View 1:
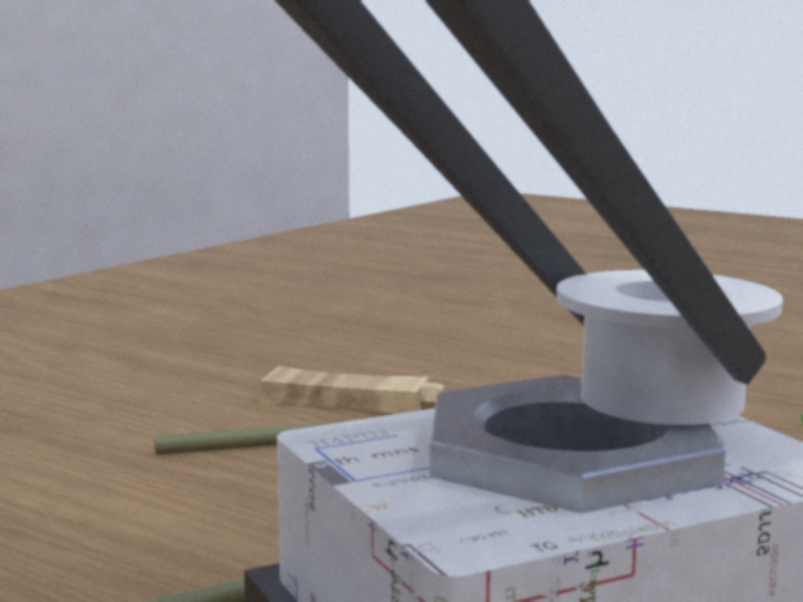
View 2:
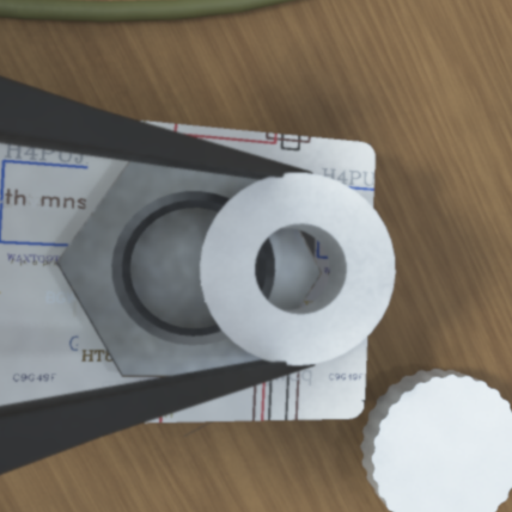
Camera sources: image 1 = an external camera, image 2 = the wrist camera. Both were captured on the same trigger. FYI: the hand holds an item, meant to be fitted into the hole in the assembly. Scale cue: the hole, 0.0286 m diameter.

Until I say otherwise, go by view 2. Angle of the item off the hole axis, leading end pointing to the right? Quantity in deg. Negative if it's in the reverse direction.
-0.8
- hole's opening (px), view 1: (571, 418)
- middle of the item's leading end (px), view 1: (661, 399)
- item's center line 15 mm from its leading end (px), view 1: (666, 314)
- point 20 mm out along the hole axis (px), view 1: (574, 299)
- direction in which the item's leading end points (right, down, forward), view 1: [-0.01, 0.98, 0.21]
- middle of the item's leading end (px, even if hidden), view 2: (288, 269)
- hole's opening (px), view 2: (196, 268)
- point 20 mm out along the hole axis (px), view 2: (196, 267)
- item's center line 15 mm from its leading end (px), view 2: (298, 268)
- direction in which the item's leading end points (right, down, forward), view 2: [-0.34, 0.02, 0.94]
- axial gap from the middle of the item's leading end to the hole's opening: 0.4 mm
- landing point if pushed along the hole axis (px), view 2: (288, 269)
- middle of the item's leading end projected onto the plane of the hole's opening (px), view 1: (661, 401)
